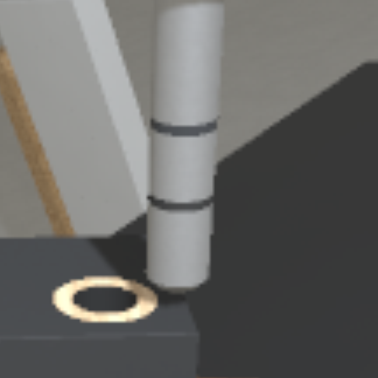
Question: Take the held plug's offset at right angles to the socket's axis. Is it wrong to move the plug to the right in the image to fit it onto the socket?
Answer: Yes
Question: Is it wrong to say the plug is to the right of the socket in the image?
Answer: No
